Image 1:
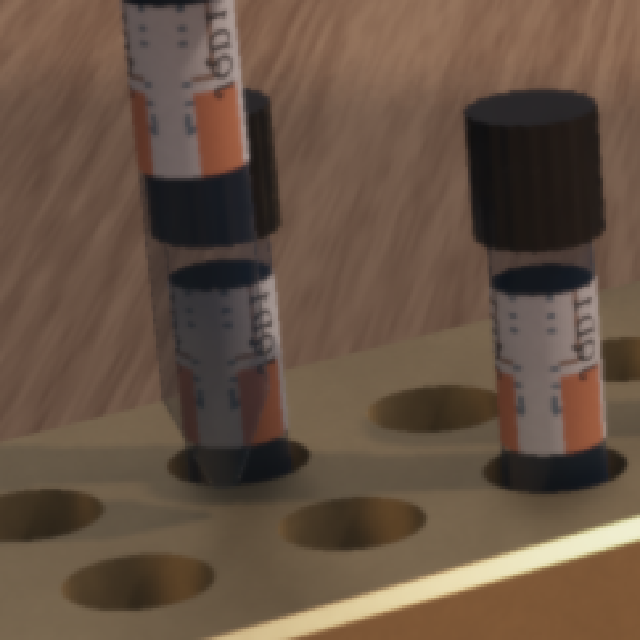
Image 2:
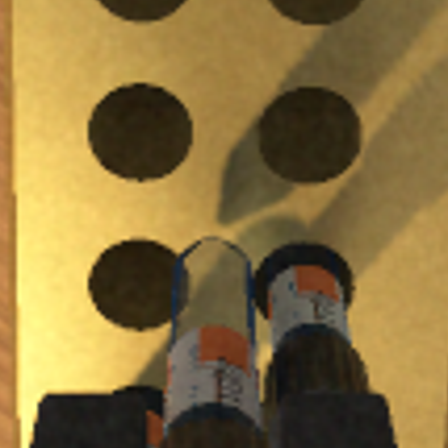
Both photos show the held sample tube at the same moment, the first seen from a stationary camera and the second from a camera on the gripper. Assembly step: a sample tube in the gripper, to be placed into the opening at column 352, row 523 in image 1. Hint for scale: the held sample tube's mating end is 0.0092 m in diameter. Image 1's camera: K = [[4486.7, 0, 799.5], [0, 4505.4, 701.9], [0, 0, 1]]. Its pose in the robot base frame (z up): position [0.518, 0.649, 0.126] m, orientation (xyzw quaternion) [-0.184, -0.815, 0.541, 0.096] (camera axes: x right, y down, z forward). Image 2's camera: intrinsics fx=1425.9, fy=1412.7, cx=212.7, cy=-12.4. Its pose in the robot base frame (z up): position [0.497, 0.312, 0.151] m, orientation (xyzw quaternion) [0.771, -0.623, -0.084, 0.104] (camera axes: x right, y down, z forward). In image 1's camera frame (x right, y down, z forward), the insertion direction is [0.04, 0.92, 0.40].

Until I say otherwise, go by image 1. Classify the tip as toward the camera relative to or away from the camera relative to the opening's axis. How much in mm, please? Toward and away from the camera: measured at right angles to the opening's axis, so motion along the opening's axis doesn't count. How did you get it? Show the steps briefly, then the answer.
Image 1: tip at (224,484), opening at (352,523)
Image 2: tip at (213,243), opening at (139,285)
Let g be the gap along the axis, d the offset away from image 1's camera, and s the offset to the right in image 1
s ≈ -10.5 mm
In image 1 it looks 4.2 mm out along the axis: 0.94 g + 0.35 d + 0.01 s = 4.2
In image 2 it looks 8.3 mm across the axis (right is positive): 0.93 d - 0.37 s = 8.3
Solving: g = 2.8 mm, d = 4.7 mm
Answer: 4.7 mm away
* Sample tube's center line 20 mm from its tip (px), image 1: (202,261)
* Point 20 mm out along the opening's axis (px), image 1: (332,299)
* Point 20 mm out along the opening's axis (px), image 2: (130,368)
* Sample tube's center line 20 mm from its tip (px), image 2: (213,324)
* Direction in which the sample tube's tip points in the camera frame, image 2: [0.00, -0.27, 0.96]
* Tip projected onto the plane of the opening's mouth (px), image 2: (213,233)
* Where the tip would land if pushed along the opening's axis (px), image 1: (227,514)
